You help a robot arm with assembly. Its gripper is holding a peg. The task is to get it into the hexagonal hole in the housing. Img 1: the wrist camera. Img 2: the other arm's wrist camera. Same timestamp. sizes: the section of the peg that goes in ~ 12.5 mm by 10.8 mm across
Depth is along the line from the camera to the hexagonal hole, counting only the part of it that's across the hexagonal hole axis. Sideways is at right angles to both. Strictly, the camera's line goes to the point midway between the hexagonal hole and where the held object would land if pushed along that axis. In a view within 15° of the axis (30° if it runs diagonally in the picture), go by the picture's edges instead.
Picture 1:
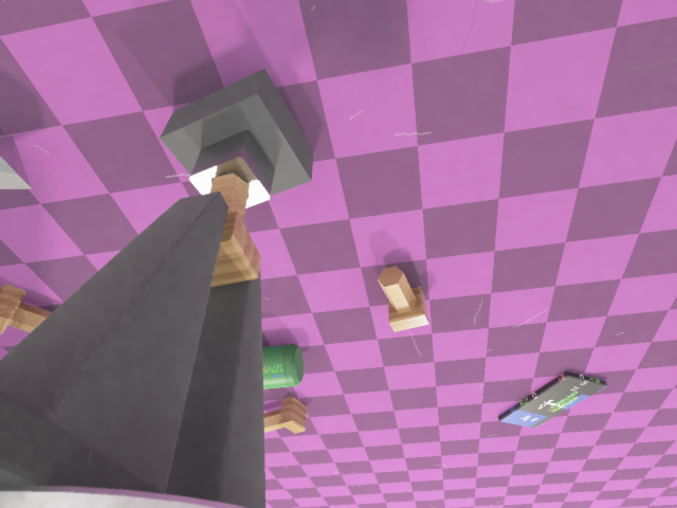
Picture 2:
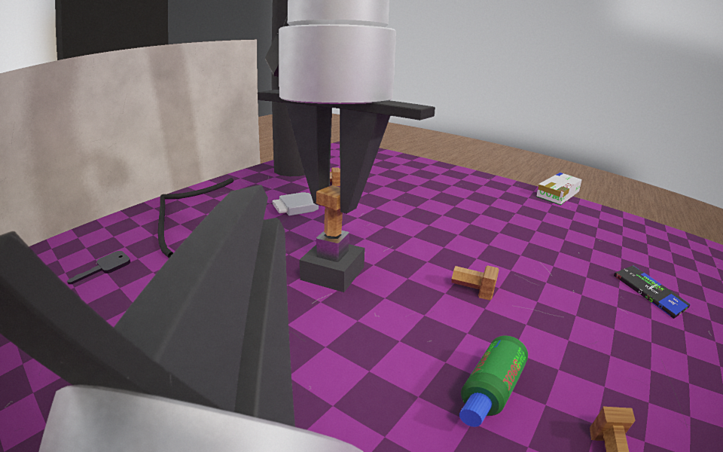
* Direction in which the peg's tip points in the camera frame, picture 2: [-0.07, 0.91, 0.42]
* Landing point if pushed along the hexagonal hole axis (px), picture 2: (332, 234)
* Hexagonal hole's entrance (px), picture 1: (230, 188)
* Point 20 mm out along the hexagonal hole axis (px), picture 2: (332, 209)
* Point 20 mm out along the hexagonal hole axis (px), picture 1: (217, 232)
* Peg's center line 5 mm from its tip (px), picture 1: (228, 199)
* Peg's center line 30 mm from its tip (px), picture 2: (334, 192)
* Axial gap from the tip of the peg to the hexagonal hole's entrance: 1.4 mm
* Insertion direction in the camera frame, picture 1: [0.00, -0.72, 0.70]
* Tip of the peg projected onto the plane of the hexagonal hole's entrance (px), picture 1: (231, 186)
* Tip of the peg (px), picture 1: (230, 189)

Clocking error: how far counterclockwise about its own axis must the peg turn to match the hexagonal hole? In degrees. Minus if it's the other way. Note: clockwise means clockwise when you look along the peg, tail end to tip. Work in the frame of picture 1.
11

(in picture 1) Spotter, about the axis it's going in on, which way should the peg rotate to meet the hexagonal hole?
Counterclockwise
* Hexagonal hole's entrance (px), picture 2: (332, 235)

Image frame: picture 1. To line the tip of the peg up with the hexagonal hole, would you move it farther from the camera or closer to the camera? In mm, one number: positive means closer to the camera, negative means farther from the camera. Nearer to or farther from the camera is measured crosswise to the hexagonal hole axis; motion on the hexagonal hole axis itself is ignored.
-0.9

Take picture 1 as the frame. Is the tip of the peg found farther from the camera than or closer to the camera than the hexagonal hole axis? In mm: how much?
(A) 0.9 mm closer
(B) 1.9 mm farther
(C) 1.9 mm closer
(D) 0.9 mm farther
A
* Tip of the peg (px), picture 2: (332, 232)
